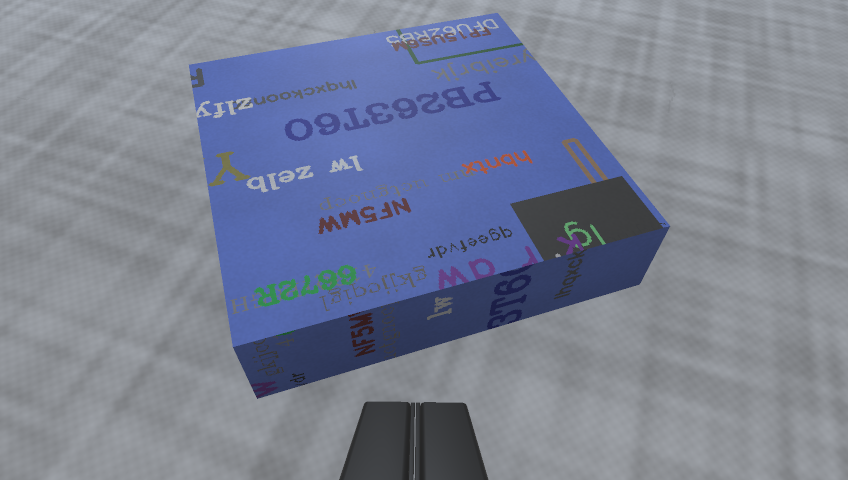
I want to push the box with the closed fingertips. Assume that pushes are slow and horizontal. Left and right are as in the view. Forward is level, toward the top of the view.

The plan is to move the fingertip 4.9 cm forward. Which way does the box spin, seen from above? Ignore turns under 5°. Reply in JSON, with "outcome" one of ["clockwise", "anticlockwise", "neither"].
{"outcome": "neither"}

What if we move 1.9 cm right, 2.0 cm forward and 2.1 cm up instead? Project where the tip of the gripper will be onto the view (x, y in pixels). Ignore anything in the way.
[514, 286]
